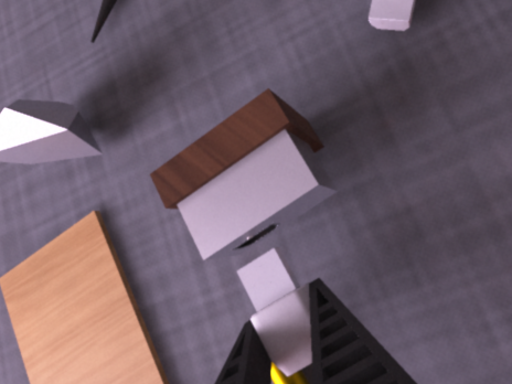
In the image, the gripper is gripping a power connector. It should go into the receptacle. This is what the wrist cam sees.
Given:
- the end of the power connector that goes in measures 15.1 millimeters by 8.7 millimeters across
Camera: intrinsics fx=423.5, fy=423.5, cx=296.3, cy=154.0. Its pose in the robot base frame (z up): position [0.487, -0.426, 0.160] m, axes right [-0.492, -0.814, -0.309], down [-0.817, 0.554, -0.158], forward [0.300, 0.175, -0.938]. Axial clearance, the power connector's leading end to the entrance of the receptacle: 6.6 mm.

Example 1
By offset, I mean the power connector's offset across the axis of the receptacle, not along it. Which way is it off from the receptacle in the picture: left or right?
Left
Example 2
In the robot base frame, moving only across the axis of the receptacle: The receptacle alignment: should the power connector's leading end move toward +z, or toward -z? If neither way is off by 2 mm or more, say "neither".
neither
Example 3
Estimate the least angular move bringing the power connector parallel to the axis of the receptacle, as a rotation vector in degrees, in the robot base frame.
[0, 1, 0]
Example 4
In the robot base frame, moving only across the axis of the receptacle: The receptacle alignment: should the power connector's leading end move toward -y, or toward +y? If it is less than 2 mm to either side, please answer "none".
-y
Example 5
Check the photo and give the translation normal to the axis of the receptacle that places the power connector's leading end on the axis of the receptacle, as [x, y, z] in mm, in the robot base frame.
[0.0, -3.1, -0.6]
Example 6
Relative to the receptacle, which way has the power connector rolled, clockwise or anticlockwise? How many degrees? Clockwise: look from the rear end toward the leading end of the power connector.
clockwise, 2 degrees
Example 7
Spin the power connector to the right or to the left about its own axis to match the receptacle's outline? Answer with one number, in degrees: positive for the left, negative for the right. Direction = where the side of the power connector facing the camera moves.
2
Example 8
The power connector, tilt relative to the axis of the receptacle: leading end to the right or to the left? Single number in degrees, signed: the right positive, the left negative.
0
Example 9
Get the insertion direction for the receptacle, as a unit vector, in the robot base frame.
[1.00, 0.00, 0.00]
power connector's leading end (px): [259, 258]
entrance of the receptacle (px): [258, 236]
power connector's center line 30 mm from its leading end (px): [303, 342]
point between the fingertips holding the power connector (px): [290, 311]
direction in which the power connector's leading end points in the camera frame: [-0.49, -0.82, 0.29]
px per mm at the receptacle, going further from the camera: 0.5
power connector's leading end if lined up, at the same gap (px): [267, 253]
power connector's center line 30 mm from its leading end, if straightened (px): [303, 343]
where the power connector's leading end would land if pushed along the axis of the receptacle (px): [250, 241]
